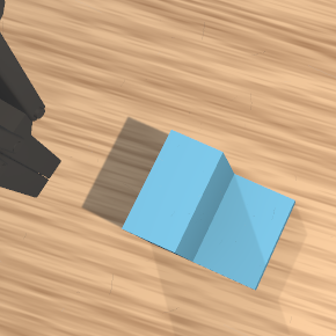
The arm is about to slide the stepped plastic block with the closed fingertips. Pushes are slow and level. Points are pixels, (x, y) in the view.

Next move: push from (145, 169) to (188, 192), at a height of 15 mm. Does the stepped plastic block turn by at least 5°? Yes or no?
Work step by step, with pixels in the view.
In the view, it goes mostly right.
The center of mass is at (194, 206). Projected to the push's height, it's at (198, 210).
The push's line passes above the center of mass.
Pushing right, above the center of mass, turns it clockwise.
Answer: Yes
